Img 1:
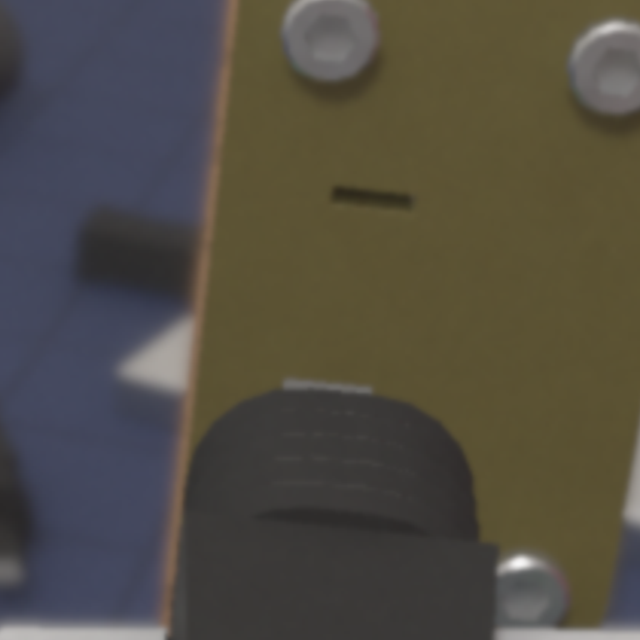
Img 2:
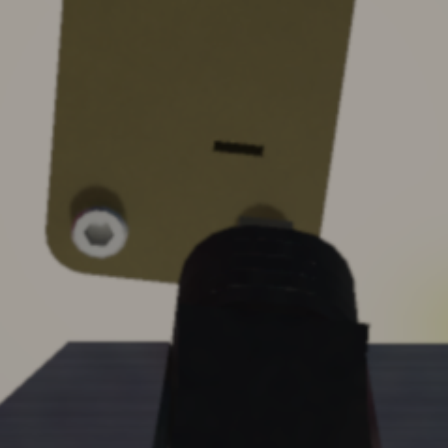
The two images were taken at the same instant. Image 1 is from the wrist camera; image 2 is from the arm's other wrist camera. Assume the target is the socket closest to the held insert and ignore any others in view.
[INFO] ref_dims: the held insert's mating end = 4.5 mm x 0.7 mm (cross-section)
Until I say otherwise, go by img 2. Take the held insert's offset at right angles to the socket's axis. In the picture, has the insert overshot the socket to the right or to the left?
It has overshot to the right.
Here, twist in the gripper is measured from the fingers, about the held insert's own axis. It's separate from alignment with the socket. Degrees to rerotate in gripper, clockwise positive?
-6°
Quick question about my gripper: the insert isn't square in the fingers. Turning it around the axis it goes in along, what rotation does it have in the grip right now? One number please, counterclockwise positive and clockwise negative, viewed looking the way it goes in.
-6°
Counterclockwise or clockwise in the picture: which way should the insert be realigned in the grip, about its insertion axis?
counterclockwise
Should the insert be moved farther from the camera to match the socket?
Yes
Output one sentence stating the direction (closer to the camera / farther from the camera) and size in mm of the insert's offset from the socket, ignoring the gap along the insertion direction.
The insert is 2.3 mm closer to the camera.
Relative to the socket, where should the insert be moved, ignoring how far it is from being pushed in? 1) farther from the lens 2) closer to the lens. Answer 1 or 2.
1
